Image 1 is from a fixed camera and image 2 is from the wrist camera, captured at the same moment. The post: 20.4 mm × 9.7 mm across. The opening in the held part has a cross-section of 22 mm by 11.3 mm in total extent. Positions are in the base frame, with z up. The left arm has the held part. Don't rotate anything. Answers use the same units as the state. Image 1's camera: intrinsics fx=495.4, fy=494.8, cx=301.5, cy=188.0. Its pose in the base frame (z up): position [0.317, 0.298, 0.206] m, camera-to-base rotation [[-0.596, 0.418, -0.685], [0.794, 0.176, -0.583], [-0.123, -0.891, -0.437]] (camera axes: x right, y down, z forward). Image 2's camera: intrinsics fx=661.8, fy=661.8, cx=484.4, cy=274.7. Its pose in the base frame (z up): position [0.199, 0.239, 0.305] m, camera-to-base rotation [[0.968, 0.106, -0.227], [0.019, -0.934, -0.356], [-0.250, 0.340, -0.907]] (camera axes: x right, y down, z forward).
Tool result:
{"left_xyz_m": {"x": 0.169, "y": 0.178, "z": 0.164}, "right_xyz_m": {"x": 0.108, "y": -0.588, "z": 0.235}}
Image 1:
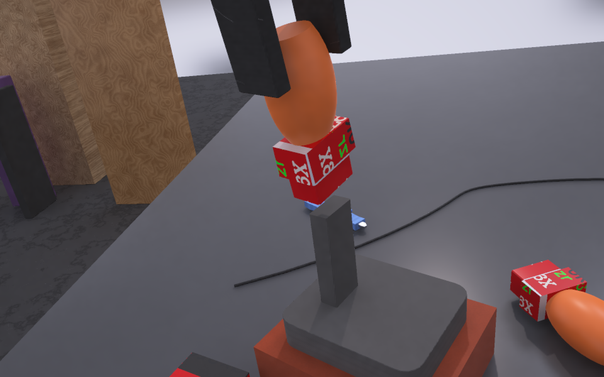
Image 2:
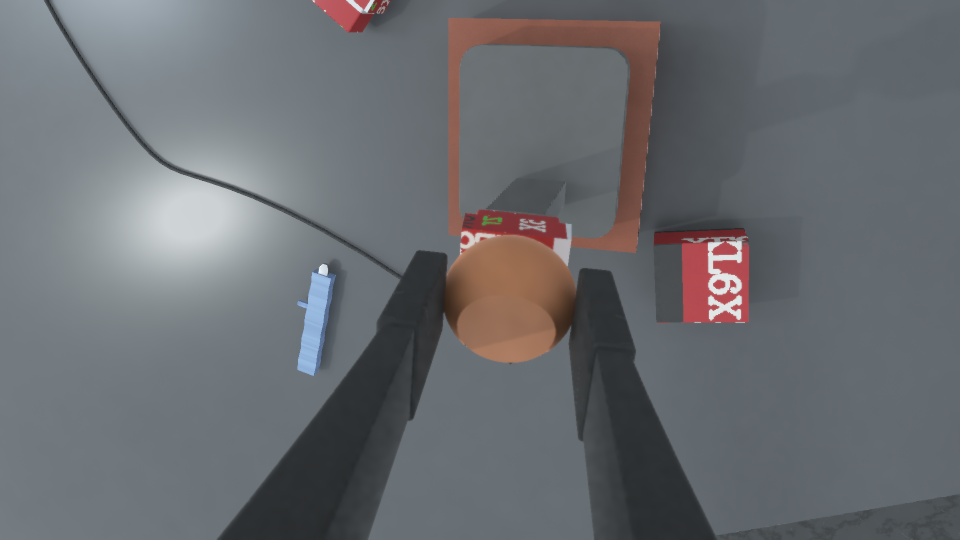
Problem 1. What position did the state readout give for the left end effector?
{"x": 0.169, "y": 0.178, "z": 0.164}
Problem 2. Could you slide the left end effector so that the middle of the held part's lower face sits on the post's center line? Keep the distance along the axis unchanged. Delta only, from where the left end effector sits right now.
{"x": -0.004, "y": 0.000, "z": 0.000}
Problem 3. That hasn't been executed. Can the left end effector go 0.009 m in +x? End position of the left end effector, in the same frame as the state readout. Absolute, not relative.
{"x": 0.178, "y": 0.178, "z": 0.164}
